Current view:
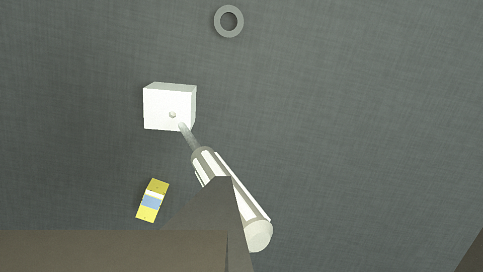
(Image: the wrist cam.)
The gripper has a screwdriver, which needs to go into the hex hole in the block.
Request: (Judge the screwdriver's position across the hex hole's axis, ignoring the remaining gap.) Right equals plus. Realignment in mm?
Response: -12 mm
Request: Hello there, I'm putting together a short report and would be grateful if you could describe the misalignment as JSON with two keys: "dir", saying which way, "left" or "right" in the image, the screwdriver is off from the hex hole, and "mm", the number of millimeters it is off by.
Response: {"dir": "right", "mm": 12}
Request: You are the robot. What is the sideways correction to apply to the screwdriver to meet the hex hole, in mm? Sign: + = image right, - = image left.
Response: -12 mm
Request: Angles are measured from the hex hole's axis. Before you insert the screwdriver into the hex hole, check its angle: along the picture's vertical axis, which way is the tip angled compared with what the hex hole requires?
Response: Up
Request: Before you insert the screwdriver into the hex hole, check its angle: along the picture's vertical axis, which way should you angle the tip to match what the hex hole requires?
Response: Down
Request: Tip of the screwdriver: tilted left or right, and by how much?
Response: Left by 22°
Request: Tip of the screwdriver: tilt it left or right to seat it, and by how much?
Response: Right by 22°
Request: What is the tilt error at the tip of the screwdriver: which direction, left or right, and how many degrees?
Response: Left, 22°
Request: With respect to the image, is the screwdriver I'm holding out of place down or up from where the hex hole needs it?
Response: down
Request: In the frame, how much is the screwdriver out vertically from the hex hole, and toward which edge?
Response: 1 mm, toward the bottom edge
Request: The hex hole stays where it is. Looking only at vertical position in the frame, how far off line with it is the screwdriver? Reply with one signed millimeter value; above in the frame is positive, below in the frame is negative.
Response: -1 mm
